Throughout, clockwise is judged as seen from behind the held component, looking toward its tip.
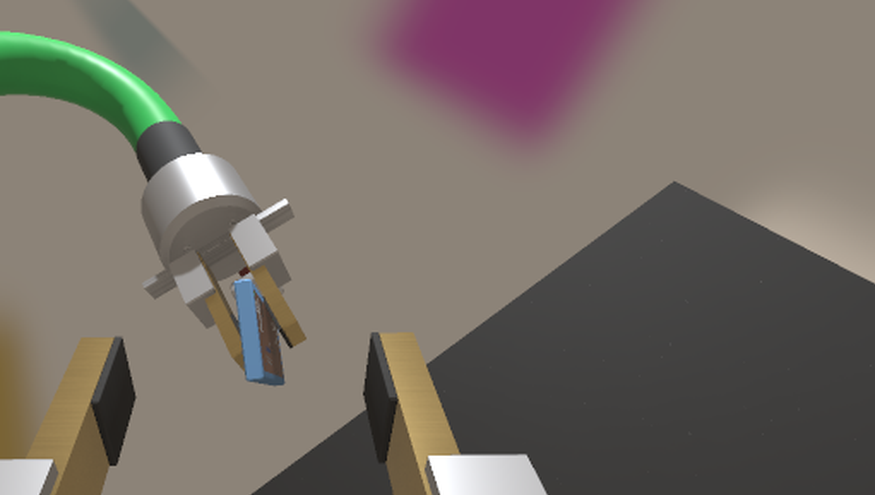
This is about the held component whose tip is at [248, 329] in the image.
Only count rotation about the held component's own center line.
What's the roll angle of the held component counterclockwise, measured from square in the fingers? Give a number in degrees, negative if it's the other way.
22
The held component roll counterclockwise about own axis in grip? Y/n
Yes
